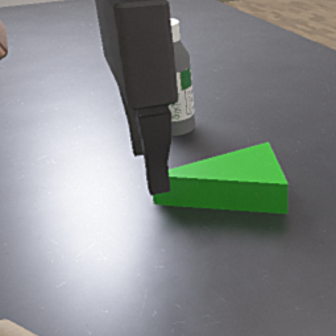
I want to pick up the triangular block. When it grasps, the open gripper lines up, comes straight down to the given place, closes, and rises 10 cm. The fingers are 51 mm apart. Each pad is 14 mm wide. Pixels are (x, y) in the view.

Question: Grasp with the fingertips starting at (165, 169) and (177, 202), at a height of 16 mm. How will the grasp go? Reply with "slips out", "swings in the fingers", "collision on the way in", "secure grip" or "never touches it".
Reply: secure grip
